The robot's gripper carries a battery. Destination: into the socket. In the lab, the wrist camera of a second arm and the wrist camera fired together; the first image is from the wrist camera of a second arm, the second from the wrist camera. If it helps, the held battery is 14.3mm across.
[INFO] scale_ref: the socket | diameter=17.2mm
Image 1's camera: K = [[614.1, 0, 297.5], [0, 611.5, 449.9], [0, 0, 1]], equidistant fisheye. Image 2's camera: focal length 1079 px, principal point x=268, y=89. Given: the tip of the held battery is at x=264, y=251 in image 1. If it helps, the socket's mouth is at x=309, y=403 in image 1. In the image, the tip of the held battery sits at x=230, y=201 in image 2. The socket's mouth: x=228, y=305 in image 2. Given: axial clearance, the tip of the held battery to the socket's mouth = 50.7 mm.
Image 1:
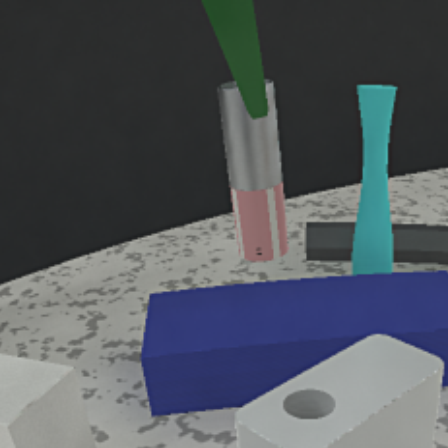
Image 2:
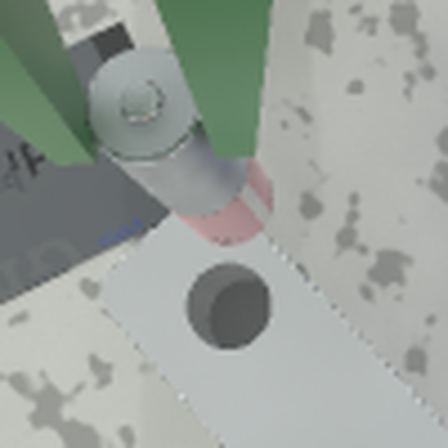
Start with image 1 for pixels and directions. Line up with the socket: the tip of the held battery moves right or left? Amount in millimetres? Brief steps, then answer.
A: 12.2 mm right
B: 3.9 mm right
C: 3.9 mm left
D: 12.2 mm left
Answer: Tip at x=264, y=251, socket at x=309, y=403
Gap along the axis ≈ 50.7 mm
Pushed straight in, it lands at x=271, y=395
Its miss has a component of 37.2 px left
Scale that way ≈ 3.06 px/mm
Offset = 37.2 / 3.06 = 12.2 mm
So: A

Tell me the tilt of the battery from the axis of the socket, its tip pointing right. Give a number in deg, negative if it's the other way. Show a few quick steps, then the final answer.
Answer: Tip at x=264, y=251
30 mm back along its center line: x=253, y=154
If it were straight, that would be at x=259, y=151
The difference has a component of 5.8 px left
At about 3.74 px/mm, that's 5.8 / 3.74 = 1.6 mm
Its tail end leans asin(1.6 / 30) = 3° that way, so its tip points right
So: 3

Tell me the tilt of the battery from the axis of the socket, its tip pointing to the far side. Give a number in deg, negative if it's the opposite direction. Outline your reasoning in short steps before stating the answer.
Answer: If it were straight, the battery would be seen about 70° from end-on
It's seen about 65° from end-on
Its tail end leans 70 - 65 = 5° to the near side, so its tip points to the far side
So: 5

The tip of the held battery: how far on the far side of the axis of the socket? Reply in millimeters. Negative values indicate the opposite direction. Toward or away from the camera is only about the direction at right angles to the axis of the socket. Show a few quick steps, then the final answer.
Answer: Tip at x=264, y=251, socket at x=309, y=403
Gap along the axis ≈ 50.7 mm
Pushed straight in, it lands at x=271, y=395
Its miss has a component of 9.8 px to the far side
Scale that way ≈ 1.71 px/mm
Offset = 9.8 / 1.71 = 5.7 mm
So: 5.7
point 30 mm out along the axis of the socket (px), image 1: x=308, y=321
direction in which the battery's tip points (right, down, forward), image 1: [0.07, 0.71, 0.70]
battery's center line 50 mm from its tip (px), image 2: x=142, y=103
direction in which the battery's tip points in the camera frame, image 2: [0.17, 0.32, 0.93]
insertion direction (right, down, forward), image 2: [0.08, 0.27, 0.96]
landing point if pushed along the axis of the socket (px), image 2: x=258, y=244

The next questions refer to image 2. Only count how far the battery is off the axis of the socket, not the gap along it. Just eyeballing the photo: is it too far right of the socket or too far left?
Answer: It's too far right.
